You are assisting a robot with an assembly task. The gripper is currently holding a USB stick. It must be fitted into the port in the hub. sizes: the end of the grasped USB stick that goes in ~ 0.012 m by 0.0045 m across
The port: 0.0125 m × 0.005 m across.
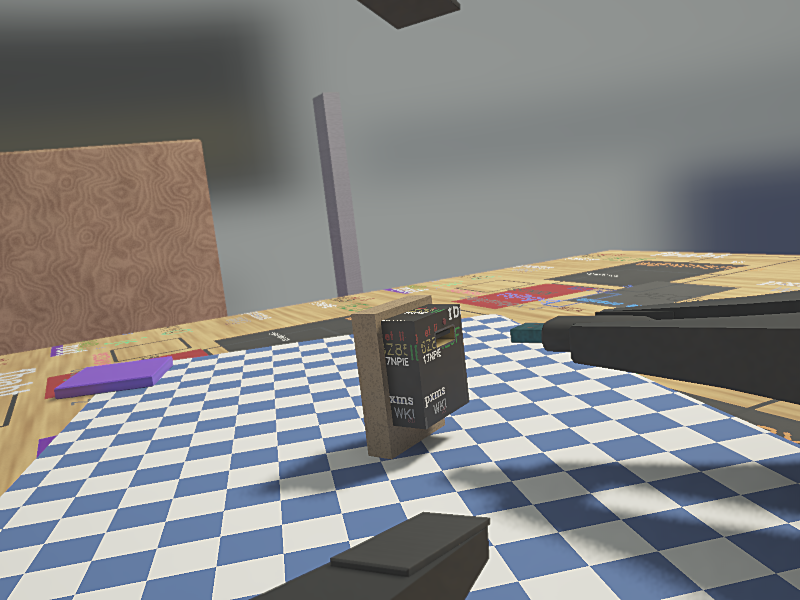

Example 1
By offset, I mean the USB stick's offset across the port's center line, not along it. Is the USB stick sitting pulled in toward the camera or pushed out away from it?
Pushed out away from the camera, 4.2 mm.
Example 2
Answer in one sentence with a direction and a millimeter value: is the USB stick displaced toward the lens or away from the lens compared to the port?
It is displaced 4.2 mm away from the lens.
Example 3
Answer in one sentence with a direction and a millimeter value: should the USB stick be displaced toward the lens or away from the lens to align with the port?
It should be displaced 4.2 mm toward the lens.
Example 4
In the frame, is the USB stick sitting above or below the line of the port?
Above
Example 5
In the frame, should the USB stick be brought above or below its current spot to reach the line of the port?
Below
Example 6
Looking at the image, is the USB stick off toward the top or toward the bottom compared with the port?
It's off toward the top of the image.
